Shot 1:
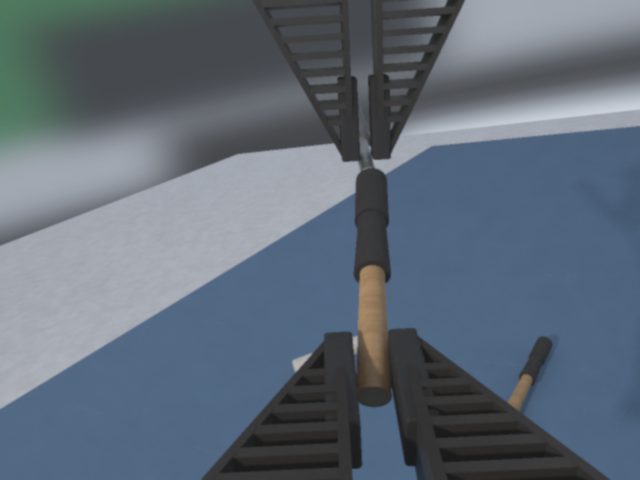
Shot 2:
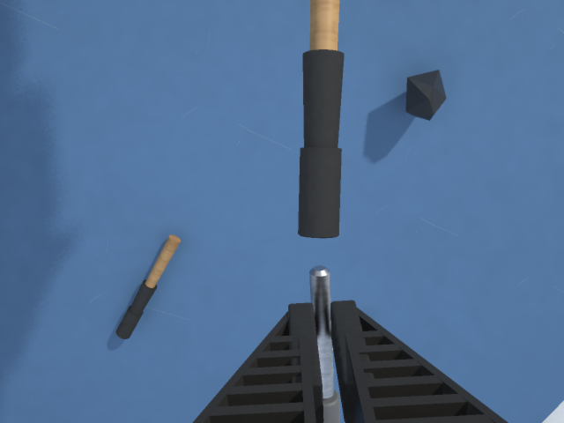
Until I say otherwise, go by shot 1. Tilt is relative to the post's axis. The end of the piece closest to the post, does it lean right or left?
It leans right.

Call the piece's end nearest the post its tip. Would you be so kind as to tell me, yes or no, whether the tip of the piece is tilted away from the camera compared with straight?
No

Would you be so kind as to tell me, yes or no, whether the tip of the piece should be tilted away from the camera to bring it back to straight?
Yes

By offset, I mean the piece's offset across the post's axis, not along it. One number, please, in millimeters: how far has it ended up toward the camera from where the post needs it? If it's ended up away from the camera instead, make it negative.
+2 mm

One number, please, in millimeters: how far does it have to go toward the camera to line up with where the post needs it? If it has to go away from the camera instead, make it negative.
-2 mm
